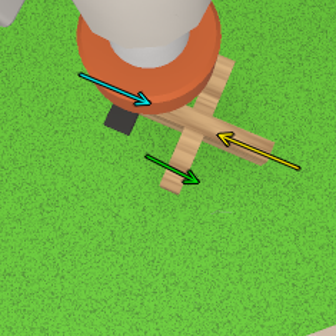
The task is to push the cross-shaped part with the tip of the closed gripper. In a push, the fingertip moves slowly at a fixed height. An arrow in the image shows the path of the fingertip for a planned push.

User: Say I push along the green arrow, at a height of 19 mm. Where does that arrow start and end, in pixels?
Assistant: From (146, 156) to (196, 181)

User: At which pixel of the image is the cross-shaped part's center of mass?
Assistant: (197, 125)

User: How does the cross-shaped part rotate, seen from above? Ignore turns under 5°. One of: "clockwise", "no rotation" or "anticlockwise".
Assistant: anticlockwise
